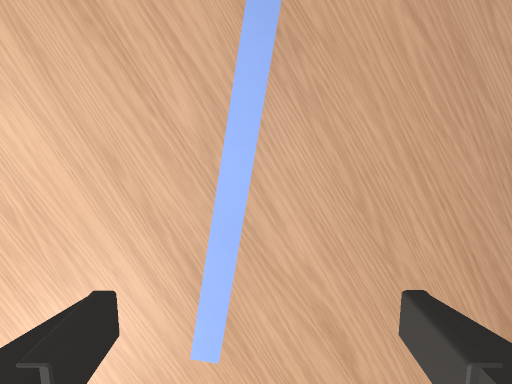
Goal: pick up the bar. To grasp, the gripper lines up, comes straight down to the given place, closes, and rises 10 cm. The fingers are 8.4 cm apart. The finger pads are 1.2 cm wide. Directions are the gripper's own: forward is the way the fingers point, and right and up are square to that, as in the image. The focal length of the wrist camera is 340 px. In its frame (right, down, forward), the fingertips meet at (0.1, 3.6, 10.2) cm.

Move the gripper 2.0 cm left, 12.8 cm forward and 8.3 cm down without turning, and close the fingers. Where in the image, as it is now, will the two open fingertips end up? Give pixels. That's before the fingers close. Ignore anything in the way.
(171, 326) and (289, 326)

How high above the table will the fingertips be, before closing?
0.3 cm

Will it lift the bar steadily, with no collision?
Yes.

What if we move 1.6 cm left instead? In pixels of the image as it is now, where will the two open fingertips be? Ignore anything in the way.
(67, 313) and (347, 313)

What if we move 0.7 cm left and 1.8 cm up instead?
(89, 254) and (379, 254)
